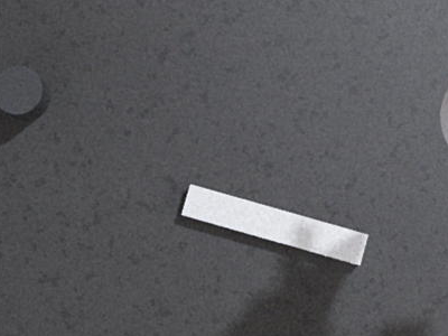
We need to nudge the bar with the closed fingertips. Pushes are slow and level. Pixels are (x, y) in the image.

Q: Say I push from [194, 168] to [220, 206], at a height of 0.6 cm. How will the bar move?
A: It slides, and turns counterclockwise by about 10° (seen from above).
